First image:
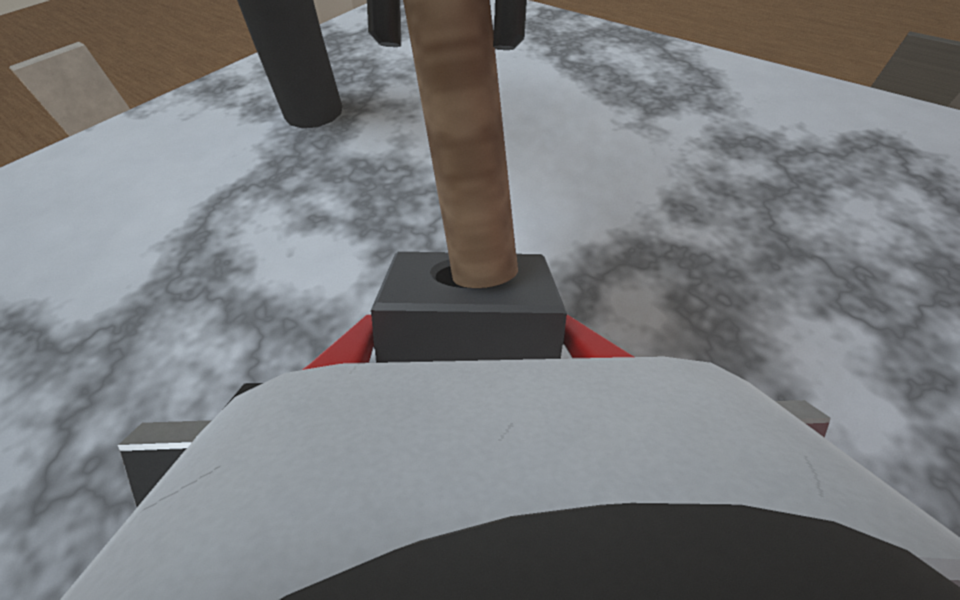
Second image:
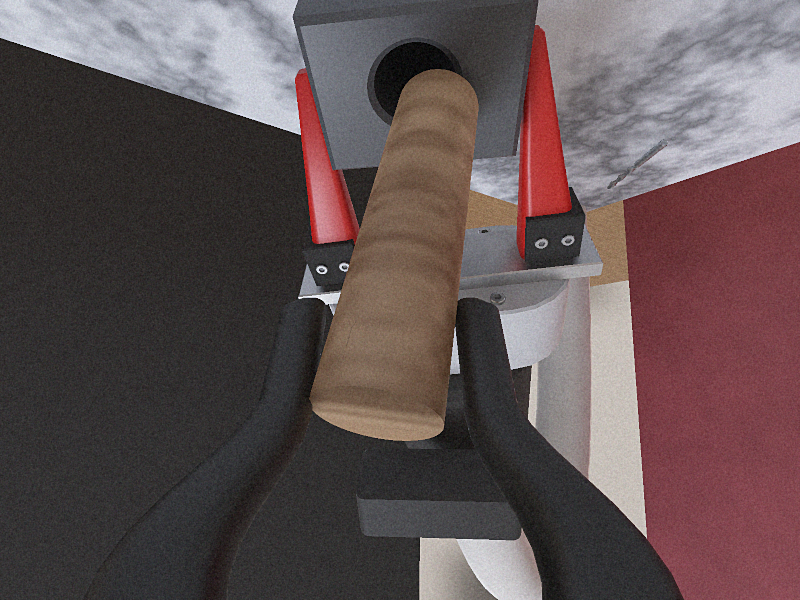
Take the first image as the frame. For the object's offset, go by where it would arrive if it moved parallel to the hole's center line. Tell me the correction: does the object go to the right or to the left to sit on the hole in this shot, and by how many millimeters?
To the left, 5.0 millimeters
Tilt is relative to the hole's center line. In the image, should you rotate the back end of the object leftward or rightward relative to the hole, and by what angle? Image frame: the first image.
Rightward, 9°
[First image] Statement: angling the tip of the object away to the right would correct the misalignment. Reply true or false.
false
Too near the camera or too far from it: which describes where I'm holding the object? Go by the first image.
Too near the camera.
